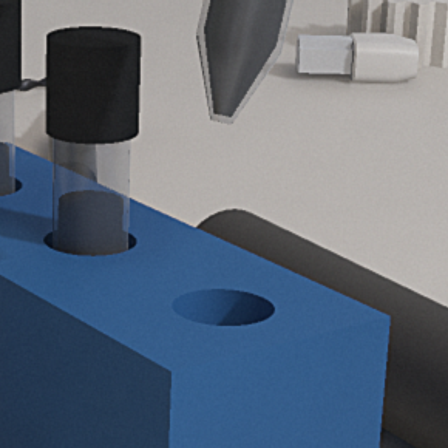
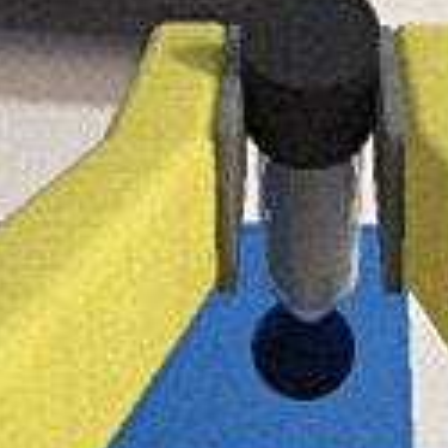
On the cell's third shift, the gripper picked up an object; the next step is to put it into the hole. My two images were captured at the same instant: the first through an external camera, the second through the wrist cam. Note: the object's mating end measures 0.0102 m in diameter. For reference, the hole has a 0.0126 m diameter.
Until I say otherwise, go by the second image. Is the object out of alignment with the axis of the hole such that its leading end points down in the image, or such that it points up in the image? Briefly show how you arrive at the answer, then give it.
Leading end at x=309, y=311
30 mm back along its center line: x=309, y=155
If it were straight, that would be at x=339, y=241
The difference has a component of 89.6 px up in the image
At about 10.33 px/mm, that's 89.6 / 10.33 = 8.7 mm
Its tail end leans asin(8.7 / 30) = 17° that way, so its leading end points down in the image
So: down
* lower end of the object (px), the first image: x=221, y=122
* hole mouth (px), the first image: x=223, y=307
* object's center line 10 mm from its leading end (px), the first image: x=240, y=37
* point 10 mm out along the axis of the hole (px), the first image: x=226, y=229
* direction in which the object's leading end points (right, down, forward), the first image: [-0.21, 0.96, 0.16]
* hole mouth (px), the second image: x=303, y=348
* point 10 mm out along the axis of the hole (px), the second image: x=311, y=331
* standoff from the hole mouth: 22.9 mm
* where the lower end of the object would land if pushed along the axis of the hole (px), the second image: x=292, y=353
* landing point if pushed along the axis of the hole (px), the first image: x=212, y=304
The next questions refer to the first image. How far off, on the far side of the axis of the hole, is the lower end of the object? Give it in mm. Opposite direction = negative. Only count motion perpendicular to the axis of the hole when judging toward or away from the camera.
0.7
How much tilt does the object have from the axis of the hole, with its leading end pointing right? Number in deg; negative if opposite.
-10
